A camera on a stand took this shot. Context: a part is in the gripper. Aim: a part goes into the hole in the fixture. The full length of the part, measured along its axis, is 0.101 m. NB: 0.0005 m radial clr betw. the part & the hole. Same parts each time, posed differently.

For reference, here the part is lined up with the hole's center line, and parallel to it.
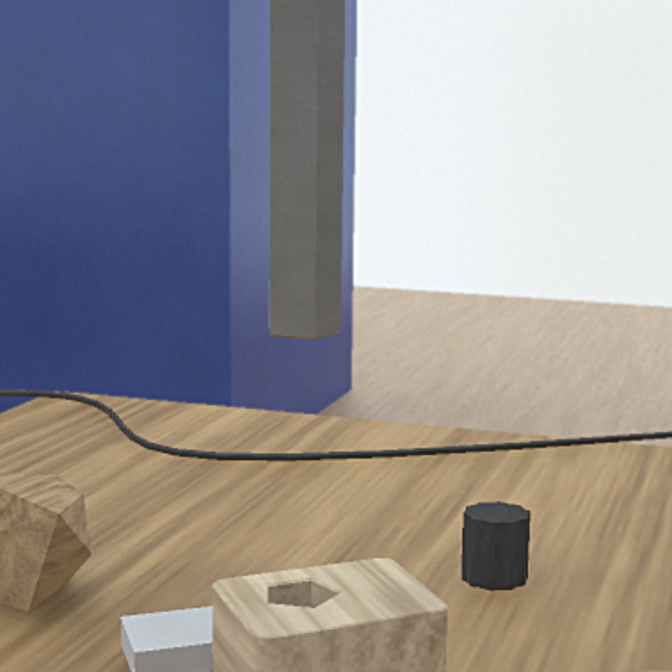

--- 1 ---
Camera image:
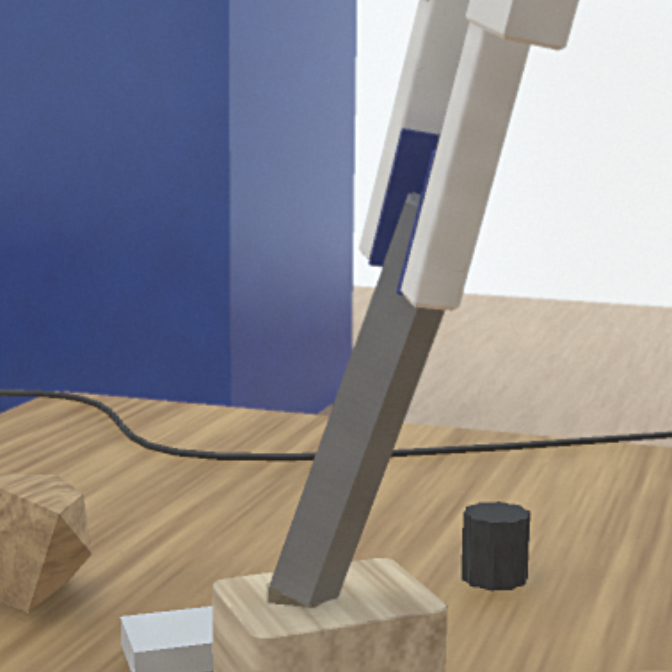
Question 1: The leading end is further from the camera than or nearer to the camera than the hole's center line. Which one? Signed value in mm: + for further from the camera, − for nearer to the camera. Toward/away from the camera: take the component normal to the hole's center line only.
-5.3
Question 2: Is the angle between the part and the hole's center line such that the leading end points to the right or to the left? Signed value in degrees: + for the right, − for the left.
-18
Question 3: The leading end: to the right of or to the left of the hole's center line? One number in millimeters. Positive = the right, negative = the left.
0.3
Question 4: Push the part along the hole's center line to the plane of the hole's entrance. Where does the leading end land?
(300, 600)

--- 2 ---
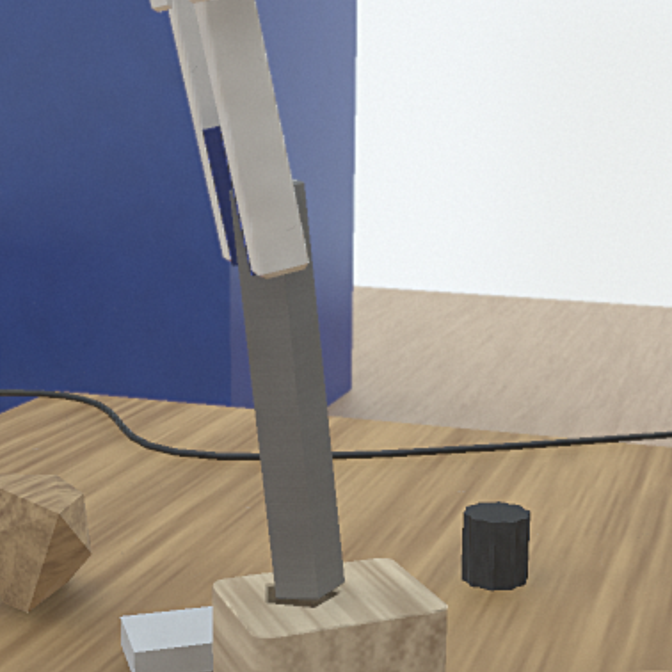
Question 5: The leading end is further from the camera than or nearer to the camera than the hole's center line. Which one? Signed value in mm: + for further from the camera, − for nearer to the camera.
-1.2
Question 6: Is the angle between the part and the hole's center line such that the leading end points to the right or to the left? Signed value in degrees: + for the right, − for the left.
6
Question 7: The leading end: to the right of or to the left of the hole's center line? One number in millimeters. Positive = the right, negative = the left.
1.9
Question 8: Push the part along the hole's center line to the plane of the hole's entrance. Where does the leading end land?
(307, 594)

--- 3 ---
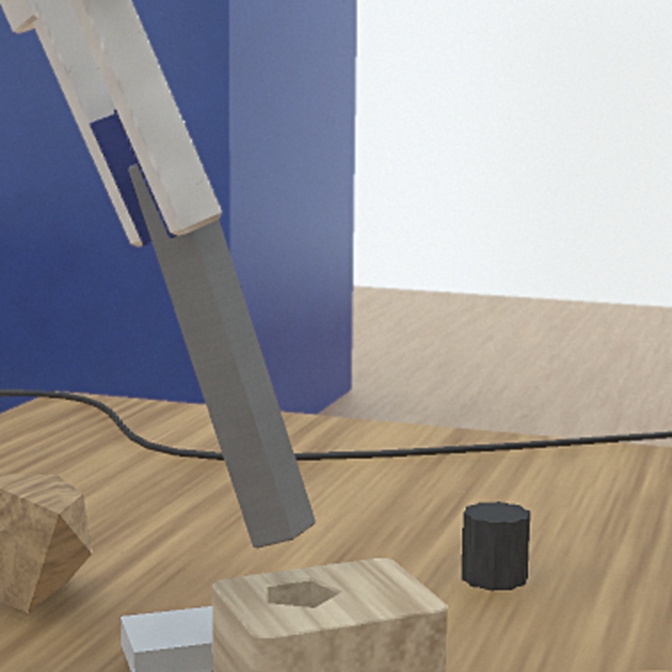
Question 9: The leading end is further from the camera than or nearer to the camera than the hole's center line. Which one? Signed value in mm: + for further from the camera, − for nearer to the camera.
15.6
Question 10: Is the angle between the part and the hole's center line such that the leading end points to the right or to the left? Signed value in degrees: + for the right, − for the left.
18
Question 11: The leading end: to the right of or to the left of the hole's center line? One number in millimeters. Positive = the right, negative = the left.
-4.5
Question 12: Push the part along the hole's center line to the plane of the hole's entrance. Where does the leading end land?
(282, 570)

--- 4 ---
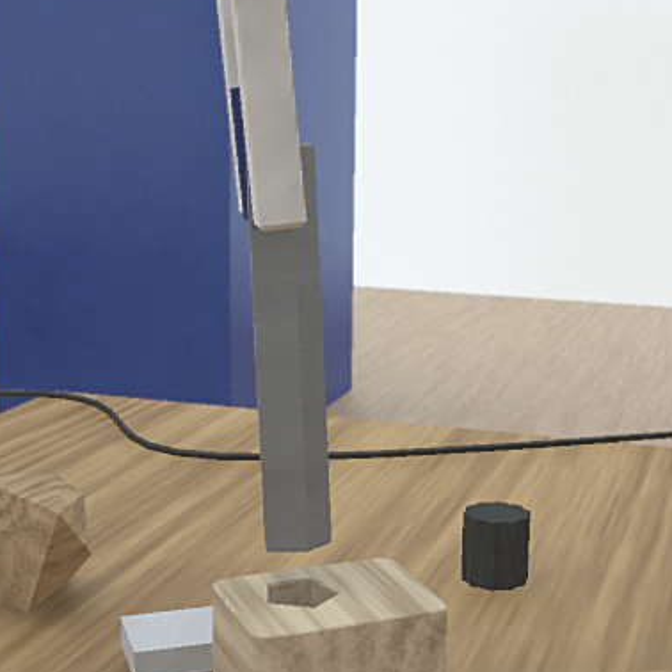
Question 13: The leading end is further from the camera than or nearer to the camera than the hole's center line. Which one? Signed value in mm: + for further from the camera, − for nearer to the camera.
7.5
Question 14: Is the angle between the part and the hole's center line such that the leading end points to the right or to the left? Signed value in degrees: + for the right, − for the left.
3
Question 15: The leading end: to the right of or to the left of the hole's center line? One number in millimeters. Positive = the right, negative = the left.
-1.3
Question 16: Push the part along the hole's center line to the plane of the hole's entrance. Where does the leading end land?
(294, 581)

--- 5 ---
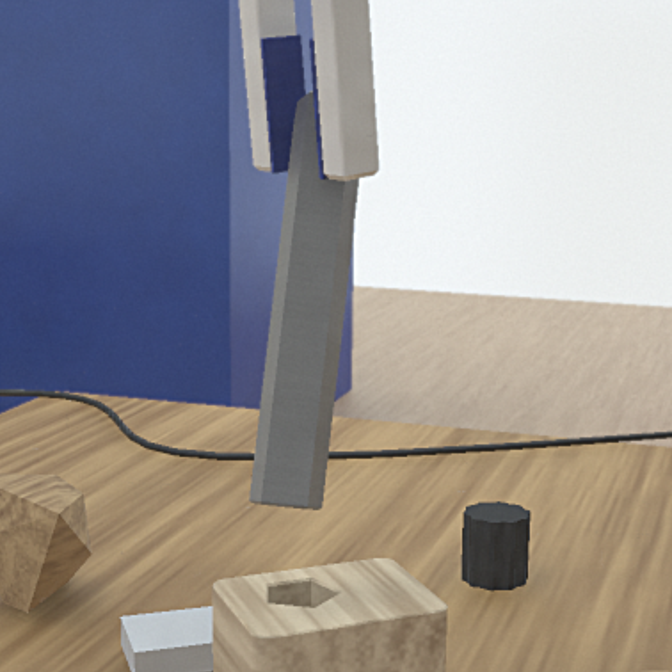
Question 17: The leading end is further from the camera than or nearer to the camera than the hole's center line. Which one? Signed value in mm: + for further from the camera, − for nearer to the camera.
-6.9
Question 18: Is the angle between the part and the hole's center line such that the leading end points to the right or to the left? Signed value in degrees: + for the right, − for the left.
-6
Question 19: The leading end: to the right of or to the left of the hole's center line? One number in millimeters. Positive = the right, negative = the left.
-3.7
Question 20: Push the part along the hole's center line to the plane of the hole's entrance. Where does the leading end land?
(284, 603)

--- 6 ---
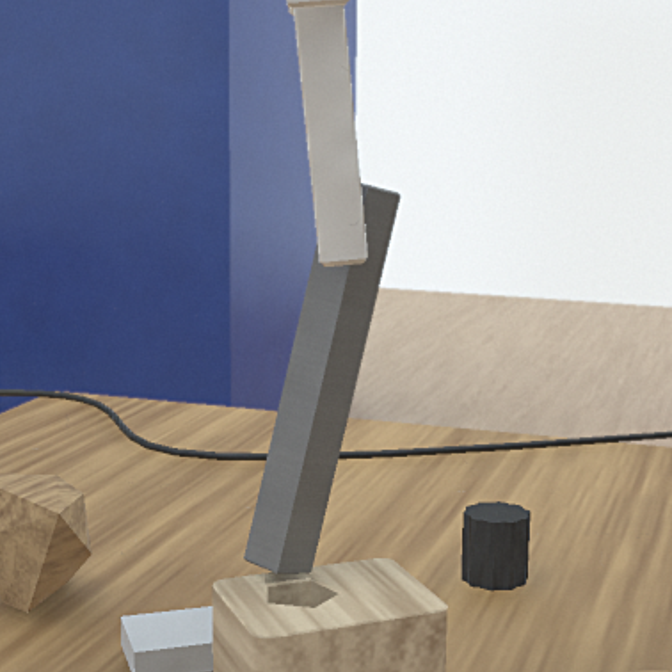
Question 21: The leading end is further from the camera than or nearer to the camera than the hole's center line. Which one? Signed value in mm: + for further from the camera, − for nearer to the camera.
15.0
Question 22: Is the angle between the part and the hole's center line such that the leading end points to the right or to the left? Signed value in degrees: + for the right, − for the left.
-13
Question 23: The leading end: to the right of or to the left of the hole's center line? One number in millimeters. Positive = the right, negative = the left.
-5.8
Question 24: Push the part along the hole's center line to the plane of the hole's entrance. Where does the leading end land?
(277, 571)

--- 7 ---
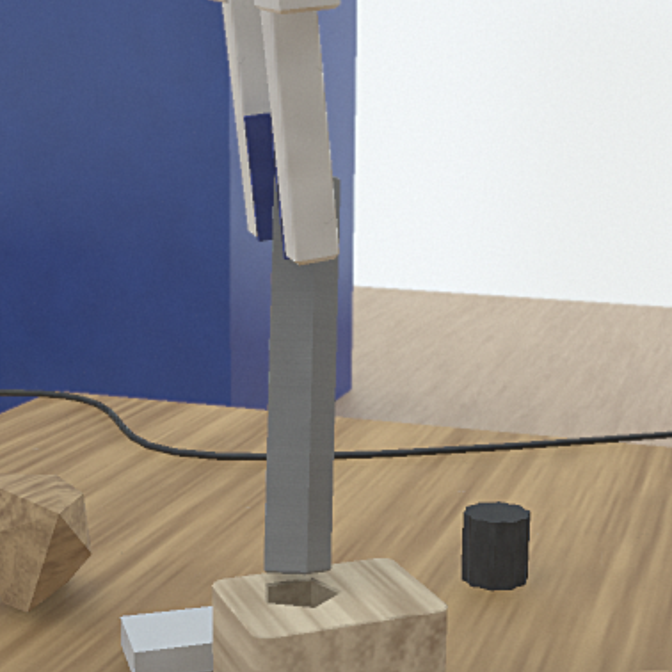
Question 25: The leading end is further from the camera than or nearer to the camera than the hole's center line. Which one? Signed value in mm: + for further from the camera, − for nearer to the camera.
4.6
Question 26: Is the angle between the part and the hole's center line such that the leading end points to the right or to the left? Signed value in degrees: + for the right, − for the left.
-1
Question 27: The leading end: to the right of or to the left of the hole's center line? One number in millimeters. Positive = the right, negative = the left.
-1.5
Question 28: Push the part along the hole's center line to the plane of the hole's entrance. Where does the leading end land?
(293, 585)
